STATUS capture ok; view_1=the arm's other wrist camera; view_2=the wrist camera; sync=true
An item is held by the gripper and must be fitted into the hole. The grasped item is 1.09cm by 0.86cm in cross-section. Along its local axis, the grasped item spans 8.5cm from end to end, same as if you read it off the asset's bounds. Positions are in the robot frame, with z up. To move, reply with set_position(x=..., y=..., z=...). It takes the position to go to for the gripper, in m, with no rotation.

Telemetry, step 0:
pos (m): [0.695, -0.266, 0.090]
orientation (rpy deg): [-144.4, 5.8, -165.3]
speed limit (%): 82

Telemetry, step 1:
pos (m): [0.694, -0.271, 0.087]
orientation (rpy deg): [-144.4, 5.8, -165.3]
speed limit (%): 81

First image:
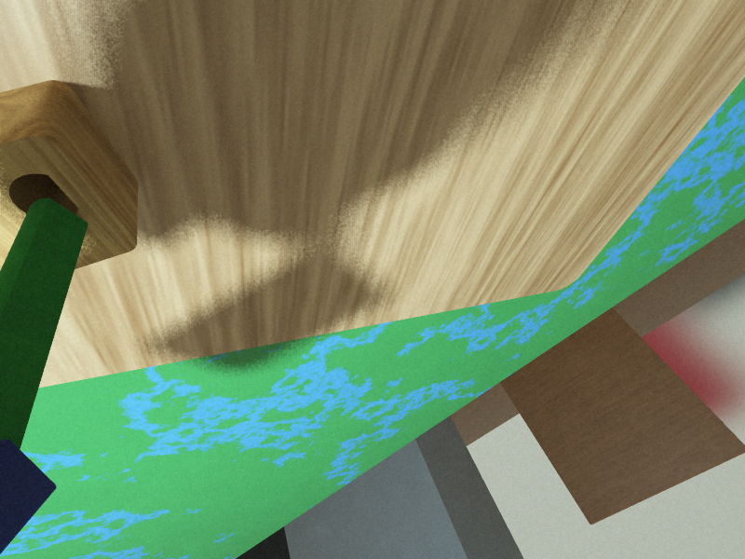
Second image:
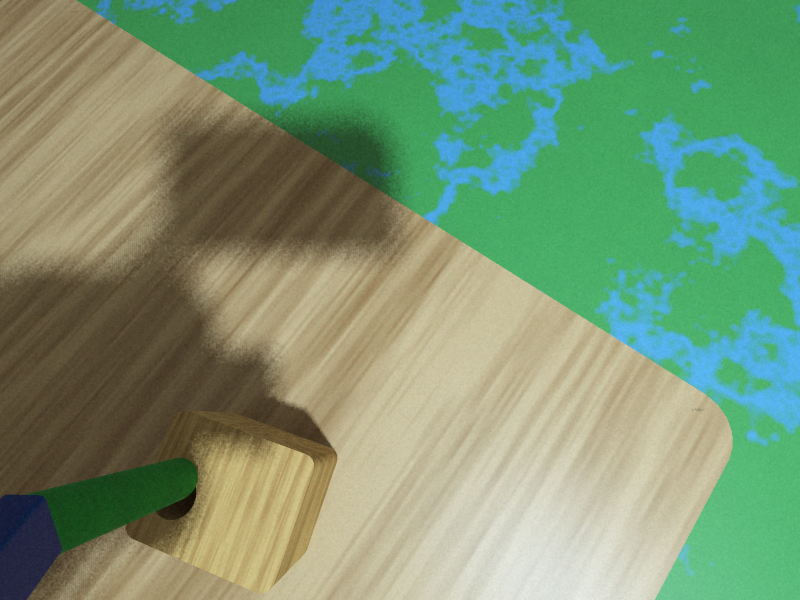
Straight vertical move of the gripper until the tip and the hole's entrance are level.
set_position(x=0.694, y=-0.271, z=0.085)
